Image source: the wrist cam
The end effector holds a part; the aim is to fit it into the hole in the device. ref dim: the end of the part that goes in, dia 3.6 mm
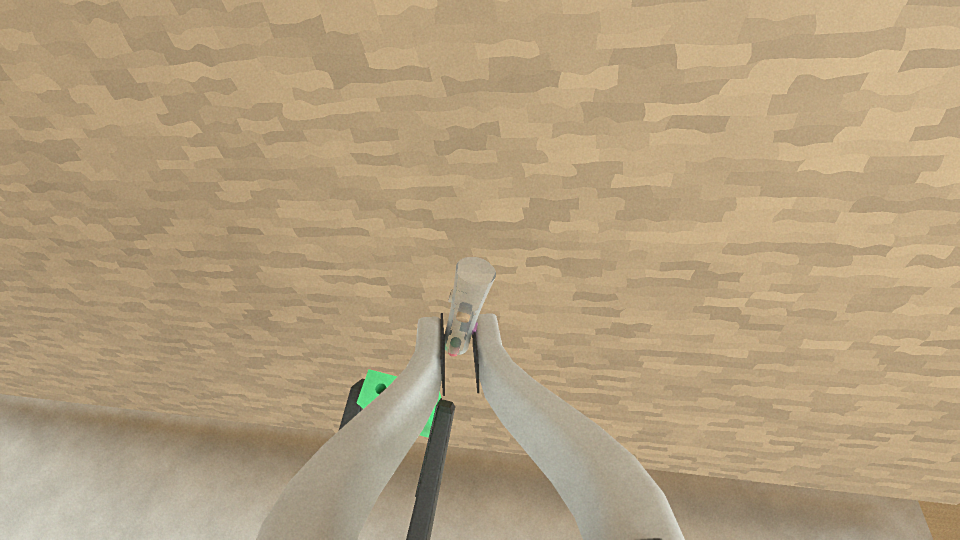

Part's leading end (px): (453, 351)
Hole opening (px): (380, 388)
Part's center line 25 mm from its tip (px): (459, 330)
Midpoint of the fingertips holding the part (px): (457, 329)
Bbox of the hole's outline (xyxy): [375, 383, 386, 394]
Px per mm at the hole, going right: 2.8
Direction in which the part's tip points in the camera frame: [-0.12, 0.40, 0.91]
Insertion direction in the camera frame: [-0.02, 0.43, 0.90]
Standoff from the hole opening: 14.6 mm
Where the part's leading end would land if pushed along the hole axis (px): (454, 362)
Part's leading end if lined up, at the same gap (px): (373, 379)

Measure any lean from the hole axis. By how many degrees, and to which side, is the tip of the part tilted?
6° to the left

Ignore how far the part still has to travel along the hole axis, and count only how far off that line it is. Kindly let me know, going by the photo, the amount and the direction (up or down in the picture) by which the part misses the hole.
Up, 9.9 mm

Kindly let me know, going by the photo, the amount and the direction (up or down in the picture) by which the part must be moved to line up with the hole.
Down, 9.9 mm

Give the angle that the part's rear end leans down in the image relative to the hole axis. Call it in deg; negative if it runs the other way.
1
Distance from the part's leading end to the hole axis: 28.3 mm
